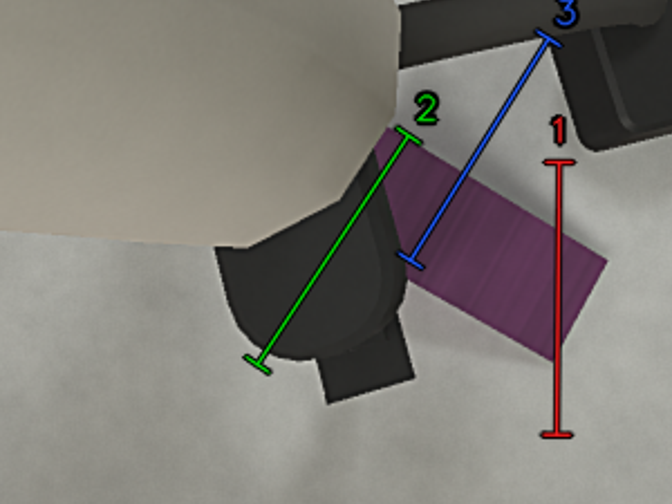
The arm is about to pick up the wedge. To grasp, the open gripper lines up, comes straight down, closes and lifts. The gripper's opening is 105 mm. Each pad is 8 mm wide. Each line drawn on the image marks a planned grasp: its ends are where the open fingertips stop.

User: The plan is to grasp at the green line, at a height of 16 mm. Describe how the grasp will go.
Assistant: It's held firmly, and lifts cleanly.
